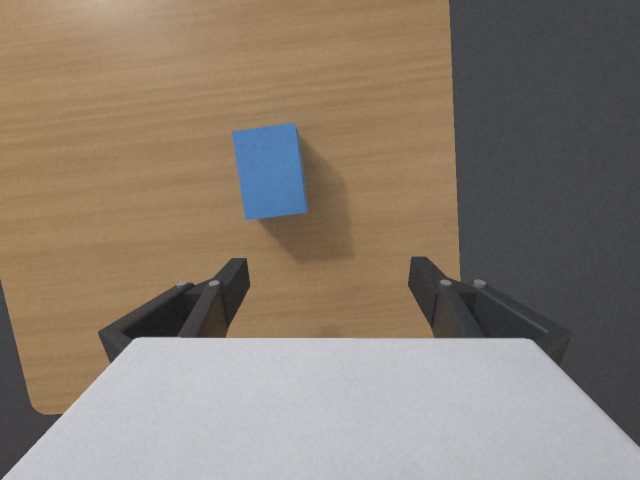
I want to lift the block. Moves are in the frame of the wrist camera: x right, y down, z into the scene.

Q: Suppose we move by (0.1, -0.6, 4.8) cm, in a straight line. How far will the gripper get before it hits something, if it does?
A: About 3.6 cm

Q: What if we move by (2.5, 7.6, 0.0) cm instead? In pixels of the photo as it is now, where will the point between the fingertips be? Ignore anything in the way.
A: (370, 400)

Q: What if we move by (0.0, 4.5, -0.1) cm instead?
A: (328, 348)
